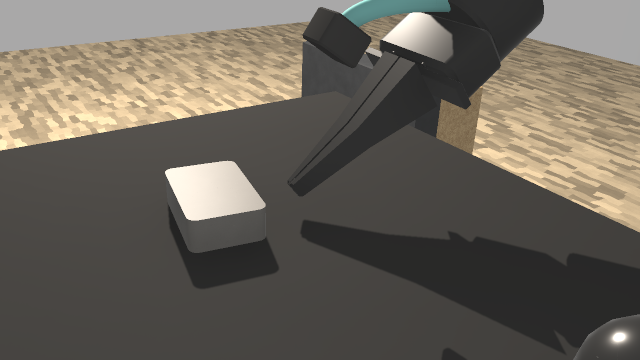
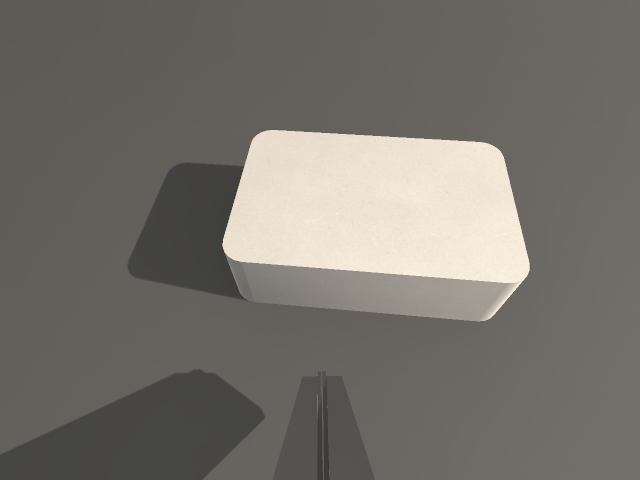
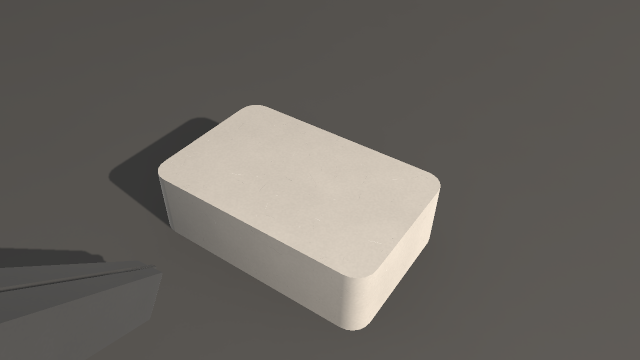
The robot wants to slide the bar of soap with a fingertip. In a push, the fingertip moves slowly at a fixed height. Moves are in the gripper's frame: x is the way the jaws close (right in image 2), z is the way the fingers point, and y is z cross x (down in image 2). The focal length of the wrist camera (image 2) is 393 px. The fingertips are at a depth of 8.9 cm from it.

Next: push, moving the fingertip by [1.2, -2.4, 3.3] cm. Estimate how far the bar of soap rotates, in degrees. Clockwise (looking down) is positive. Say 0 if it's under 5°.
0

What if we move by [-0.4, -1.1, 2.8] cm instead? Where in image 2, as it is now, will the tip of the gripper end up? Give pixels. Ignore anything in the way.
[307, 296]

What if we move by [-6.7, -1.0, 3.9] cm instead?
[105, 284]
